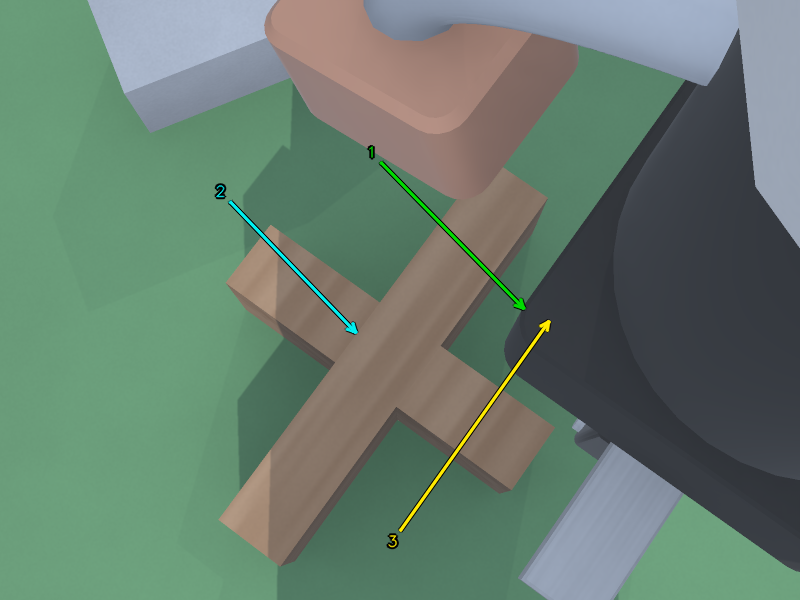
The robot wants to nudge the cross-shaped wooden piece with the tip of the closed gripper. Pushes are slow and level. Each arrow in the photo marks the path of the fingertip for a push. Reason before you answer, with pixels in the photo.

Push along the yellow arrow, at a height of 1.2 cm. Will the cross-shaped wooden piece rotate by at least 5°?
Center of mass: [389, 364]
Path: [400, 530] to [548, 321]
Looking along the push, its line passes 2.4 cm right of the center of mass.
Pushing on the right turns it counterclockwise.
Answer: Yes.
